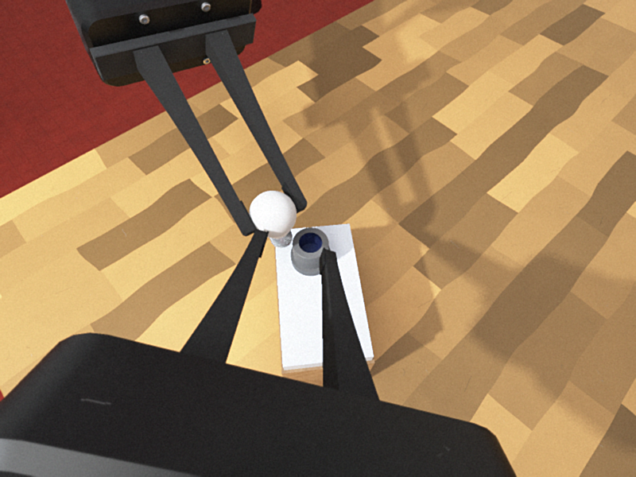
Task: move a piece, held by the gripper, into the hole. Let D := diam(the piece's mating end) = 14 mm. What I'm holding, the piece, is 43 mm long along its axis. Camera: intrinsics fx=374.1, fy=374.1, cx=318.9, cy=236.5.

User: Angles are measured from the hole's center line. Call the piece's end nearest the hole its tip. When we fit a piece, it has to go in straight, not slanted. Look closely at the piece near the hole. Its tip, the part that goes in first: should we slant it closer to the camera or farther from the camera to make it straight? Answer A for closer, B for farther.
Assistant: A
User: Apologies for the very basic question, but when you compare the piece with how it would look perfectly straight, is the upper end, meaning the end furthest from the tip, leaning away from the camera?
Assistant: No
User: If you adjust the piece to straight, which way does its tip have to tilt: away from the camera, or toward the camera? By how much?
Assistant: Toward the camera, 3 degrees
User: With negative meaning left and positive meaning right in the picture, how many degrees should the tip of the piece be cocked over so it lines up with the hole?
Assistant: -5°
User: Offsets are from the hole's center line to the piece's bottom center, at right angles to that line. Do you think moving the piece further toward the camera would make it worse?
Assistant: No
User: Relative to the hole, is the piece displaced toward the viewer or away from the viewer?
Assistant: Away from the viewer
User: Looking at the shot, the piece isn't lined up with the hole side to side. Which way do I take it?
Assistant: Right
